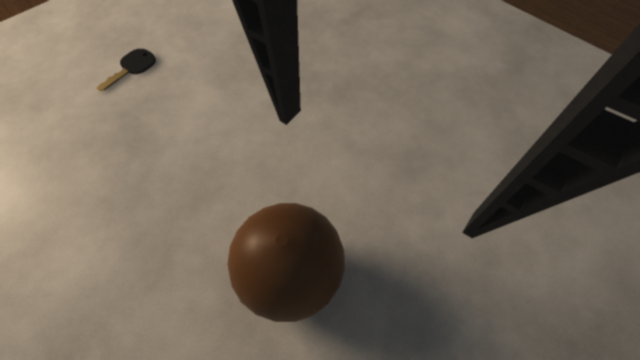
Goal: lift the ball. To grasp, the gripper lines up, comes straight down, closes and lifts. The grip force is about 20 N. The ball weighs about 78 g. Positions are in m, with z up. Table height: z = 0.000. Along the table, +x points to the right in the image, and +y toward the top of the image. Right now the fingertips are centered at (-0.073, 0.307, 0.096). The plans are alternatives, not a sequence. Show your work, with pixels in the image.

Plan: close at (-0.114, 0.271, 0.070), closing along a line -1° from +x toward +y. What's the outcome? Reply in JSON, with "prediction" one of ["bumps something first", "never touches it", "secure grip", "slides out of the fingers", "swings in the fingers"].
Open fingertips: (179, 266) and (377, 270)
Their height above the table: 0.070 m
Way in: clear.
Between the pads: nothing. They close 0.009 m short of it.
Answer: {"prediction": "never touches it"}

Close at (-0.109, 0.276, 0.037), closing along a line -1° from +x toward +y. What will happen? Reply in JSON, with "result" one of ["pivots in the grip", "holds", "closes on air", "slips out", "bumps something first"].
Open fingertips: (212, 277) and (377, 280)
Their height above the table: 0.037 m
Way in: clear.
The fingers overlap it by 0.025 m from their tips.
Width at the pads: 0.059 m
Once gripped, the pads press on it about 20° from head-on.
Weight: about 78 g
Center of mass: (287, 260), 0.011 m horizontally from the middle of where it's gripped
The pads can hold that.
Answer: {"result": "holds"}

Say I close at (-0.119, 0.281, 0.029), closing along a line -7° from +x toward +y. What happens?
Open fingertips: (201, 263) and (355, 281)
Their height above the table: 0.029 m
Way in: clear.
The fingers overlap it by 0.034 m from their tips.
Width at the pads: 0.062 m
Once gripped, the pads press on it about 10° from head-on.
Weight: about 78 g
Center of mass: (287, 260), 0.007 m horizontally from the middle of where it's gripped
The pads can hold that.
Answer: It's held firmly, and lifts cleanly.

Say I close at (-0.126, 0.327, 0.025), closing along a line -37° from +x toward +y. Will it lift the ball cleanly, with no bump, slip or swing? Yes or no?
Open fingertips: (221, 165) and (325, 239)
Their height above the table: 0.025 m
Way in: a finger hits the ball at (320, 226).
Answer: No

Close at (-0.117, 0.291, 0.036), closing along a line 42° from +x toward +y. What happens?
Open fingertips: (215, 305) and (337, 201)
Their height above the table: 0.036 m
Way in: clear.
The fingers overlap it by 0.027 m from their tips.
Width at the pads: 0.061 m
Once gripped, the pads press on it about 10° from head-on.
Weight: about 78 g
Center of mass: (287, 260), 0.006 m horizontally from the middle of where it's gripped
The pads can hold that.
Answer: It's held firmly, and lifts cleanly.
